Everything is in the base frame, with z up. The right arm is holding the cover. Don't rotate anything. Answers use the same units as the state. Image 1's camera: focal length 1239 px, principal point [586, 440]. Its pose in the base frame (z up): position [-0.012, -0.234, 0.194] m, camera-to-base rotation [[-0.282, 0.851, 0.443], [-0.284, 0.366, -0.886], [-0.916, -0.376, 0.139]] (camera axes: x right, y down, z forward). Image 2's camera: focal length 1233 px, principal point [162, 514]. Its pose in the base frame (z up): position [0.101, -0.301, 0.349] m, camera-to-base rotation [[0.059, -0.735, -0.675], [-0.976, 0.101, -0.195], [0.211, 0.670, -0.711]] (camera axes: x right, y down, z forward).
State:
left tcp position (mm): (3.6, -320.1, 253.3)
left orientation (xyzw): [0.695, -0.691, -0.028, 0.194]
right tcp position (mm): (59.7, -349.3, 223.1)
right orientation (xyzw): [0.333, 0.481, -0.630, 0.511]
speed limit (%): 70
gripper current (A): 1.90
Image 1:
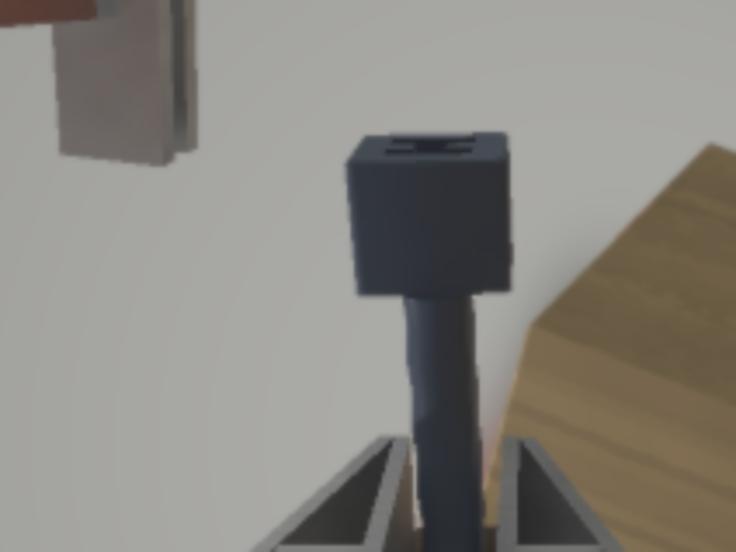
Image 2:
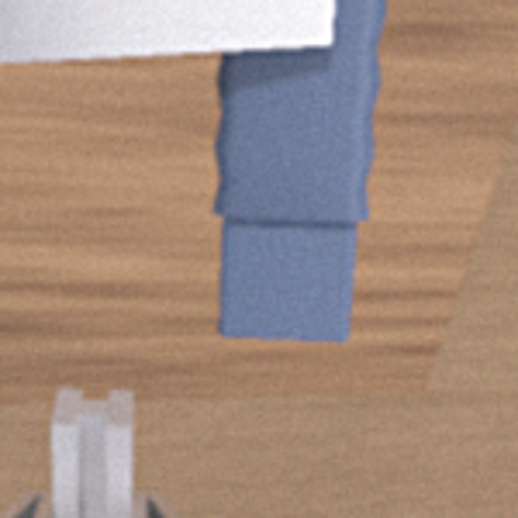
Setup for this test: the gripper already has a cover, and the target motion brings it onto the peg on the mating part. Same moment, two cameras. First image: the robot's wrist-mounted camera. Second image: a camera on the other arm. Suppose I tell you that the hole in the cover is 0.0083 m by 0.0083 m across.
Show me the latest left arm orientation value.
[0.695, -0.691, -0.028, 0.194]

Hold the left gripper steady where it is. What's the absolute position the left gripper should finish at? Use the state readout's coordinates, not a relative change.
(3.6, -320.1, 253.3)
